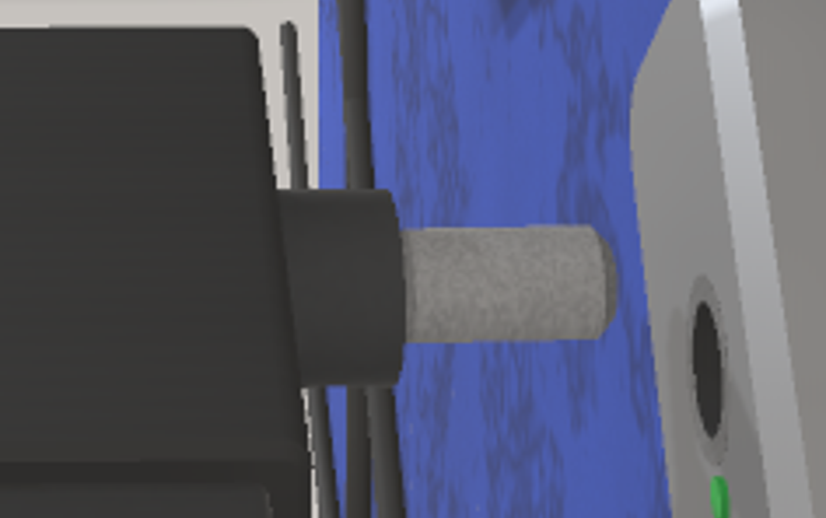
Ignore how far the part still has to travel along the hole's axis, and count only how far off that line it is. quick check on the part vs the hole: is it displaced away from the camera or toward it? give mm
away from the camera, 6.2 mm
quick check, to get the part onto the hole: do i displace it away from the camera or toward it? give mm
toward the camera, 6.2 mm
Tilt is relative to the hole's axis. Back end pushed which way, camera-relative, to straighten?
Away from the camera.
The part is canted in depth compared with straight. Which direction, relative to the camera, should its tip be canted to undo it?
Toward the camera
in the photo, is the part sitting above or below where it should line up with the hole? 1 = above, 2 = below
1
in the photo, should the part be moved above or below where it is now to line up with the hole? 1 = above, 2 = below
2
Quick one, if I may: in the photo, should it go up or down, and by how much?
Down, 4.1 mm
